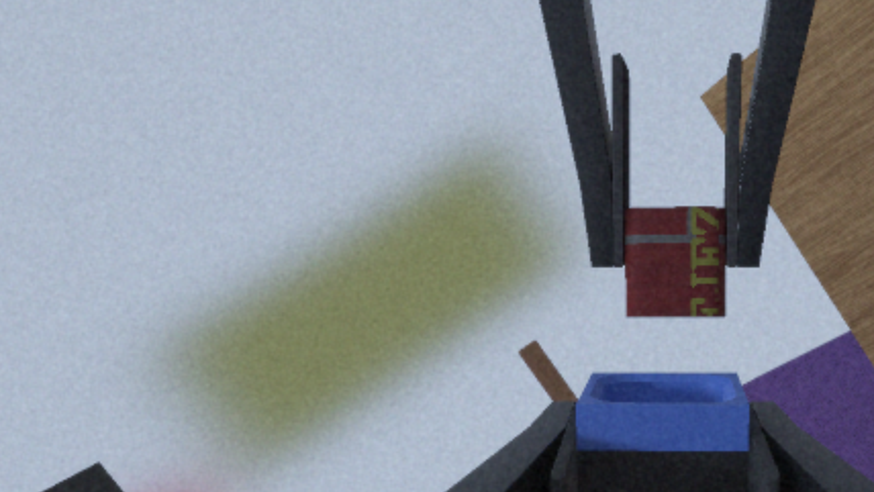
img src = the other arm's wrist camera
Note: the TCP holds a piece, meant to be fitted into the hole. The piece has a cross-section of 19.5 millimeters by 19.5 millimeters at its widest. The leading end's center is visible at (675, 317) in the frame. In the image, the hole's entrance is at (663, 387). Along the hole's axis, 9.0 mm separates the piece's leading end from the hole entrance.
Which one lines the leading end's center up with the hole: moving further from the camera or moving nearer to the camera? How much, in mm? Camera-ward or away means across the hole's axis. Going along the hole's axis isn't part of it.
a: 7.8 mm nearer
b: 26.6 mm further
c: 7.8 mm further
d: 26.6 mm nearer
d
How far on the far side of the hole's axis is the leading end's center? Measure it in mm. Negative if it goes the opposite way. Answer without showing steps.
+26.6
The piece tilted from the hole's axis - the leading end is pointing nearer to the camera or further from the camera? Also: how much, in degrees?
nearer, 8°
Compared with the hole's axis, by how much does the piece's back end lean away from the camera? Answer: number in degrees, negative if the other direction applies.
+8
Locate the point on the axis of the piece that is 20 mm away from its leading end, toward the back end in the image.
(676, 216)
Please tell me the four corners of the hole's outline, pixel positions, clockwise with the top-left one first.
(605, 375), (723, 375), (730, 401), (595, 400)
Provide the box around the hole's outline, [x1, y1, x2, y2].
[595, 375, 730, 401]
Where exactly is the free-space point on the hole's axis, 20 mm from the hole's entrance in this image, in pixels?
(664, 271)
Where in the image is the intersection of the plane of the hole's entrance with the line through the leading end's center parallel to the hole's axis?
(675, 360)
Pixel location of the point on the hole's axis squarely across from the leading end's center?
(663, 336)
